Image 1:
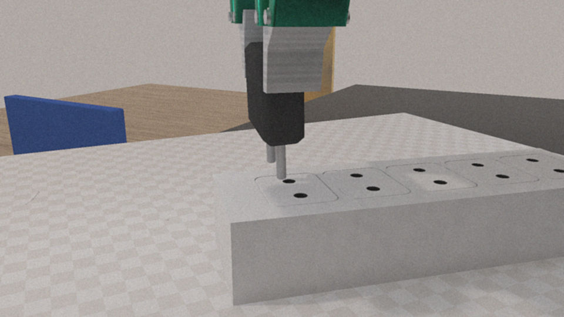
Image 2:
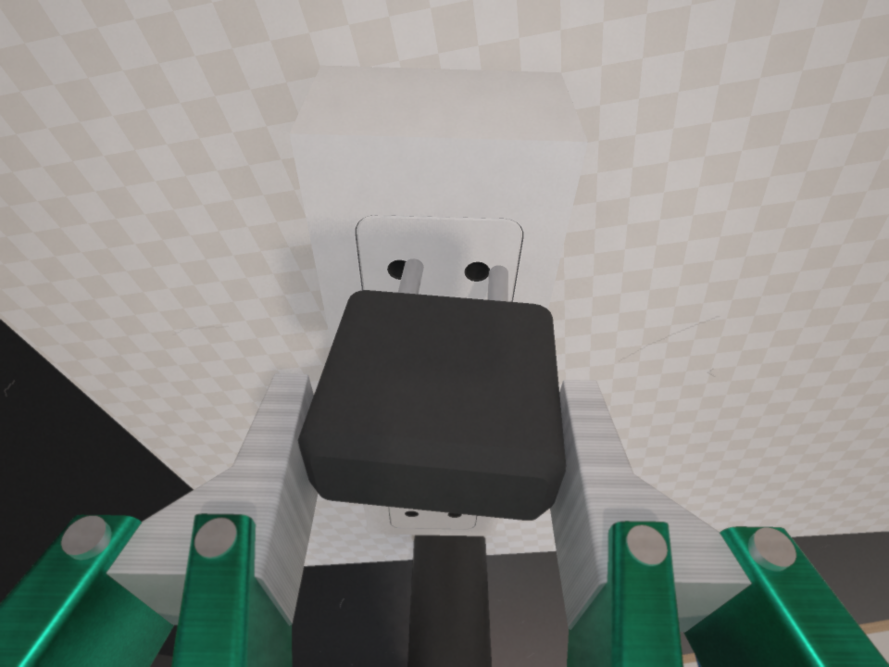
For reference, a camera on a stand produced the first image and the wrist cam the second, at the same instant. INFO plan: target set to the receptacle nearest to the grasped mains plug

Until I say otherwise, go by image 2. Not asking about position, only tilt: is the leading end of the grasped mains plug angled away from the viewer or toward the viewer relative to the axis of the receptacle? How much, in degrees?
away, 3°
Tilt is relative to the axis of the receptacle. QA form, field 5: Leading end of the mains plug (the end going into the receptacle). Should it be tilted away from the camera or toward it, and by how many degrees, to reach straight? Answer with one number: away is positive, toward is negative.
-3°
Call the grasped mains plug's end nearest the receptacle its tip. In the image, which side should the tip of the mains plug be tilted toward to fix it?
Left
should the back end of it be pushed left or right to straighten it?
right
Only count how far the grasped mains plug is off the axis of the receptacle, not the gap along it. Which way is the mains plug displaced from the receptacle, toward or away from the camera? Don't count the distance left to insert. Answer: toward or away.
toward
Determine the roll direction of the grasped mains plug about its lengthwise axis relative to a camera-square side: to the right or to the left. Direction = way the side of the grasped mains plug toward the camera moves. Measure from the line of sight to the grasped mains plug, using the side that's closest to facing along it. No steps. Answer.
left
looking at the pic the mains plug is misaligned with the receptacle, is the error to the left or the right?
to the right
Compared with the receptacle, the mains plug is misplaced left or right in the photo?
Right
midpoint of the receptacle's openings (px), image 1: [294, 188]
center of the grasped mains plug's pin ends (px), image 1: [276, 169]
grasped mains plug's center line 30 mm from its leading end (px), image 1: [274, 106]
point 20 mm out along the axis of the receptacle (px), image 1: [295, 146]
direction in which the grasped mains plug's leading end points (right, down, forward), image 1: [0.03, 0.92, 0.39]
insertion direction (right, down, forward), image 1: [0.00, 0.96, 0.29]
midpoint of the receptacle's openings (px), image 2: [438, 270]
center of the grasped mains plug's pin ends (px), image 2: [456, 268]
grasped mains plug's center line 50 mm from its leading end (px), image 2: [431, 459]
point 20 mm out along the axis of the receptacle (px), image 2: [437, 329]
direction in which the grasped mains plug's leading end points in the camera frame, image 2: [0.09, -0.68, 0.72]
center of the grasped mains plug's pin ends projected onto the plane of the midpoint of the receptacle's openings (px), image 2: [456, 246]
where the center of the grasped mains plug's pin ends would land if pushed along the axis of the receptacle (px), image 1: [276, 186]
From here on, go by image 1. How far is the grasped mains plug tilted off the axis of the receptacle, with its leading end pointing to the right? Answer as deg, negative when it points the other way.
+2
